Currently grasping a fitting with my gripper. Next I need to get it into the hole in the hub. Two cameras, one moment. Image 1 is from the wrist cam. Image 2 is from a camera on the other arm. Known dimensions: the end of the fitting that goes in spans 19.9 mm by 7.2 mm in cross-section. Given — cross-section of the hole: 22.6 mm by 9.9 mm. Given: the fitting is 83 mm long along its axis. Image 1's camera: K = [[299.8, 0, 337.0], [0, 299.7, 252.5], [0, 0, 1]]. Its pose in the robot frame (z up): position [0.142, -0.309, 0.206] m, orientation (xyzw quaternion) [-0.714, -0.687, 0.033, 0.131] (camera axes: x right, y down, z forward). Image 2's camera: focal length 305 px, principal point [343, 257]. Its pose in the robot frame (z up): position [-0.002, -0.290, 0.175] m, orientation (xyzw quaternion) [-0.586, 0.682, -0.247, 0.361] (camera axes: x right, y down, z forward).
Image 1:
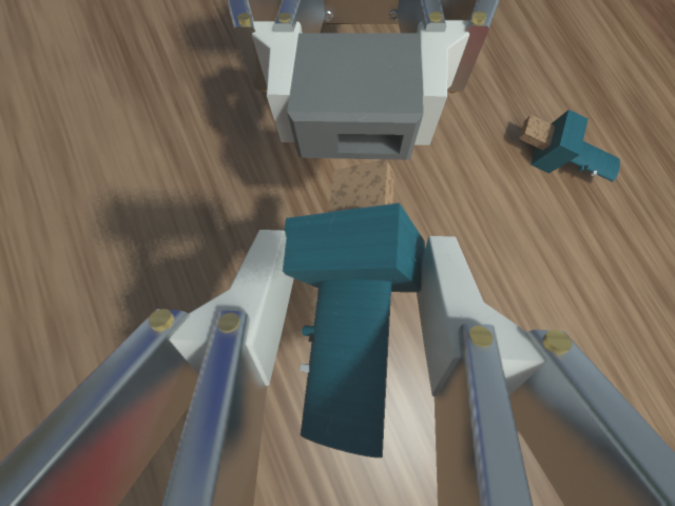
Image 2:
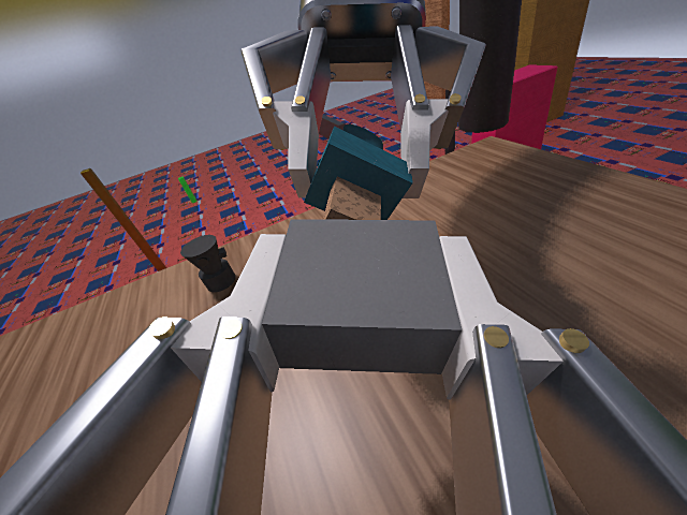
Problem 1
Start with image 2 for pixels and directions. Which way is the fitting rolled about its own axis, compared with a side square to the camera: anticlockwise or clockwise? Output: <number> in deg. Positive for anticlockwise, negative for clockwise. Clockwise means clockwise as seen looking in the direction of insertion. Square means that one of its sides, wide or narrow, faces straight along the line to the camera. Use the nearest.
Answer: 19
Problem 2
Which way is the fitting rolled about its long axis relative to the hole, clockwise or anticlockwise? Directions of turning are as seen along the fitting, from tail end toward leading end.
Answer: Anticlockwise
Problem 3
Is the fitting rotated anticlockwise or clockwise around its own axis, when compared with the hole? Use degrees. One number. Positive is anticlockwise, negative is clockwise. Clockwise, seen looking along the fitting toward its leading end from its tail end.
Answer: 25
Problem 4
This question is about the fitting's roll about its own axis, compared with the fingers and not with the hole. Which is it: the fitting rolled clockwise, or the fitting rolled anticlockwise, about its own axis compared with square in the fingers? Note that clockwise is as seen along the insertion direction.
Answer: Anticlockwise
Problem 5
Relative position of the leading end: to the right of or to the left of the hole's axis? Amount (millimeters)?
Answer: Right, 2 mm
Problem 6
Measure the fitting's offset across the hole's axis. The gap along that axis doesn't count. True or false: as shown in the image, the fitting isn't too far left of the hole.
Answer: True
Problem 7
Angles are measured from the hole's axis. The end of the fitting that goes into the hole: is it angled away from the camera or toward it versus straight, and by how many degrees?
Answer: Toward the camera, 3°
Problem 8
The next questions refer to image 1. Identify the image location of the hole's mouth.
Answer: [369, 144]
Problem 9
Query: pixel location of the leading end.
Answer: [363, 170]
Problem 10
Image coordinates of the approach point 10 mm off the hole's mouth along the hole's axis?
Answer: [368, 167]
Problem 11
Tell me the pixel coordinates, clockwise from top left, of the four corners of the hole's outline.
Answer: [336, 133], [403, 134], [399, 154], [338, 152]
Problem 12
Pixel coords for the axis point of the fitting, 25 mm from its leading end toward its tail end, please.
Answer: [357, 237]
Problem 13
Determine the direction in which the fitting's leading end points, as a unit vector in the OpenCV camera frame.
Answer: [0.10, -0.95, 0.30]
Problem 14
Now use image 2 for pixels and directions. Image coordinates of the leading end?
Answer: [351, 226]
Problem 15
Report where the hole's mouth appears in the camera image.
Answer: [345, 244]
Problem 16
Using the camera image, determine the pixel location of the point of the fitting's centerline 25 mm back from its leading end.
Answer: [356, 190]
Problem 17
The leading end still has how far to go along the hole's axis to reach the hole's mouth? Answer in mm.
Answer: 11 mm
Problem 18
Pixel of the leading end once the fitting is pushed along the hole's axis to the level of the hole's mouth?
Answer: [350, 246]
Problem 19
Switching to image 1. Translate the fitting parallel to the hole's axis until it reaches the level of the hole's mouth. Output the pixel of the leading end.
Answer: [364, 145]
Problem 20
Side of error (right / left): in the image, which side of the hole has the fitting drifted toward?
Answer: Left
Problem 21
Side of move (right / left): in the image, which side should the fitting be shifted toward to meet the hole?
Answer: Right
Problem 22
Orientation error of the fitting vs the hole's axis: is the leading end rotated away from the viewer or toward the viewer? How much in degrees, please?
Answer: Toward, 3 degrees
